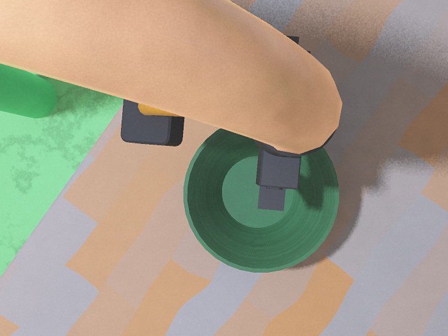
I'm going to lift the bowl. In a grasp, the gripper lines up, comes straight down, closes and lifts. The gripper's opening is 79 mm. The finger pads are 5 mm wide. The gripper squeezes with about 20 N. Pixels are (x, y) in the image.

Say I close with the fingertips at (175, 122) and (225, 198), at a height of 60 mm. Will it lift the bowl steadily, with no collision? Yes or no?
No
